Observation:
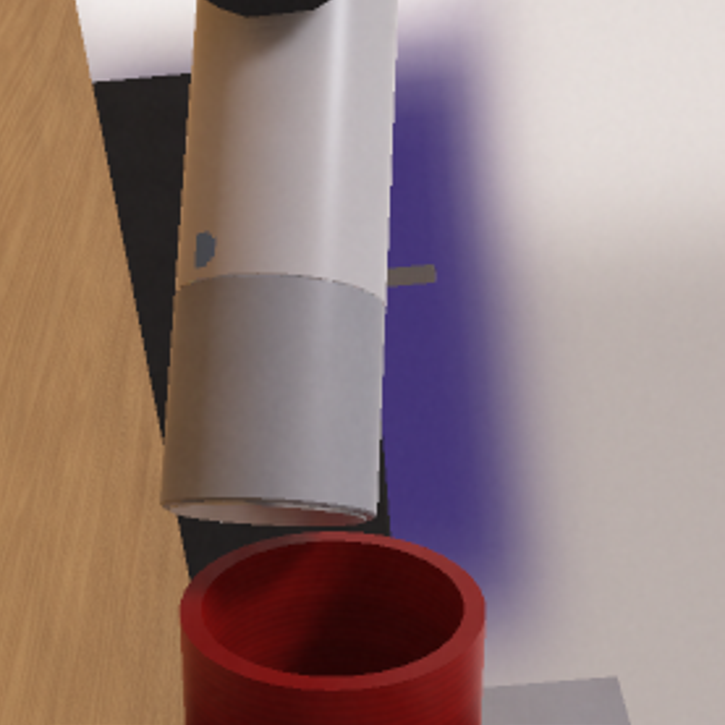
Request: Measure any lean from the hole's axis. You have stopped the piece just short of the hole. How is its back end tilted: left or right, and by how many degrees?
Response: Right, 3.7°
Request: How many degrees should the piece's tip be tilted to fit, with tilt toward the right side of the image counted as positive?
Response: 3.7°
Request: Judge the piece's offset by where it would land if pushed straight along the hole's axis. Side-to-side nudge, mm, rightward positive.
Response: 4.1 mm
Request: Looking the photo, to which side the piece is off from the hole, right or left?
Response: Left
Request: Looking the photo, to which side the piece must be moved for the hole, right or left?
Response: Right
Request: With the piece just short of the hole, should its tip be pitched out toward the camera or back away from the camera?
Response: Back away from the camera
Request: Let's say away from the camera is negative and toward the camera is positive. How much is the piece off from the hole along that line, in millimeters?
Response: -3.8 mm
